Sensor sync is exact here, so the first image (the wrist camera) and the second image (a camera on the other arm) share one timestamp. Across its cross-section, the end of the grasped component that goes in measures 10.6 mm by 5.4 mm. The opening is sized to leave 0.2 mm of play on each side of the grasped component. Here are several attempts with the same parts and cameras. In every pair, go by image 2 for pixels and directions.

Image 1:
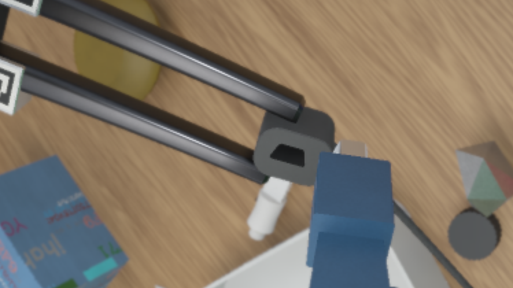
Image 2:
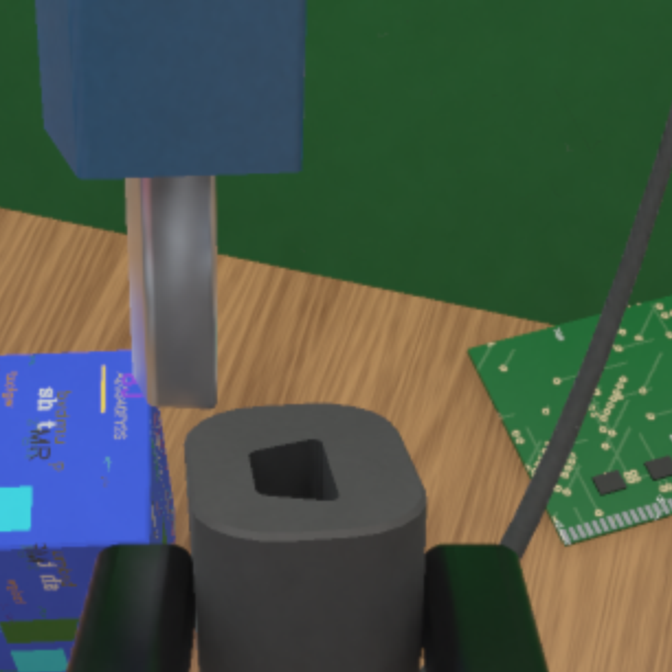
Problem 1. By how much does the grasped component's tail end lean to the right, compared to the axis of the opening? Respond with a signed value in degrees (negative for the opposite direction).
2

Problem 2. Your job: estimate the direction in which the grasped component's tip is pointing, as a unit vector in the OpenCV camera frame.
[-0.03, 0.85, 0.53]

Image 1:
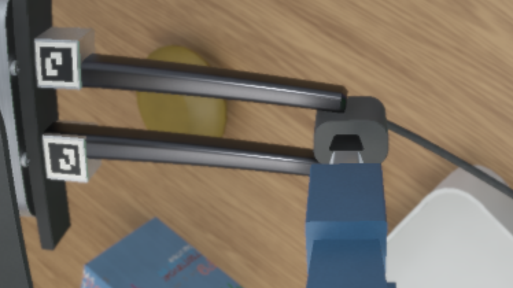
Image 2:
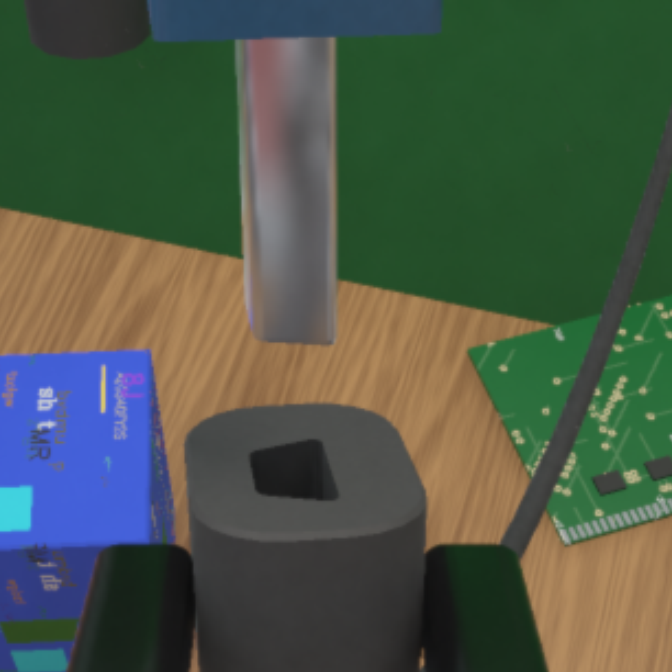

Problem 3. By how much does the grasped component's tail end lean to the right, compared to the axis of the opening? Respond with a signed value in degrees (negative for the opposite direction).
0

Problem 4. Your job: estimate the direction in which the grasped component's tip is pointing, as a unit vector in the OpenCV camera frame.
[0.01, 0.85, 0.53]

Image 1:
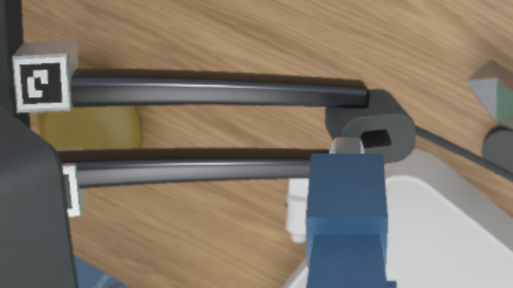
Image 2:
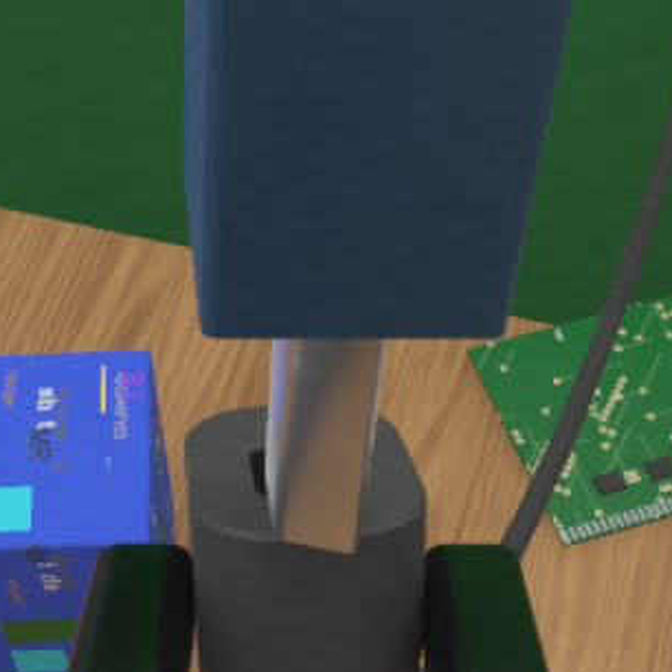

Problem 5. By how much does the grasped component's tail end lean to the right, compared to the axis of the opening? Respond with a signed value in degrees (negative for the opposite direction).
5

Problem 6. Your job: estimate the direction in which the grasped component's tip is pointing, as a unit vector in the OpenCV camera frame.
[-0.07, 0.69, 0.72]

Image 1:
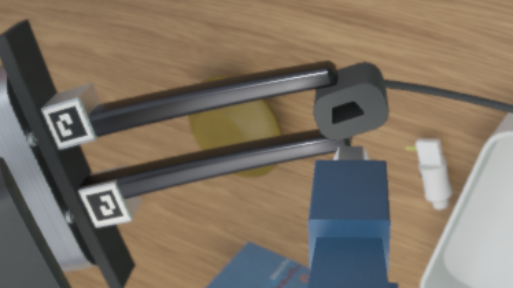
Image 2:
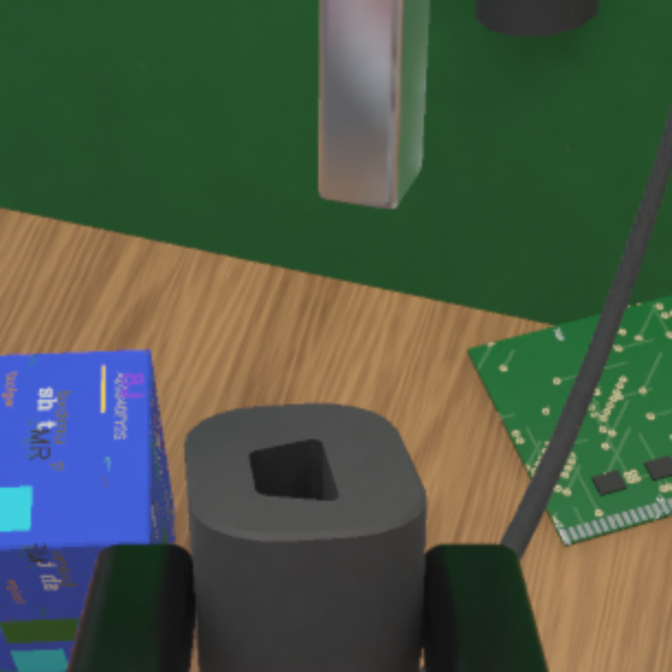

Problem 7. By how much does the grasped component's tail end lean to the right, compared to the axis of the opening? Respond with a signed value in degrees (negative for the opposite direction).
1

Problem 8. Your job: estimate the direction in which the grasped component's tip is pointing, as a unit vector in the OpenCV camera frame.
[0.00, 0.84, 0.55]
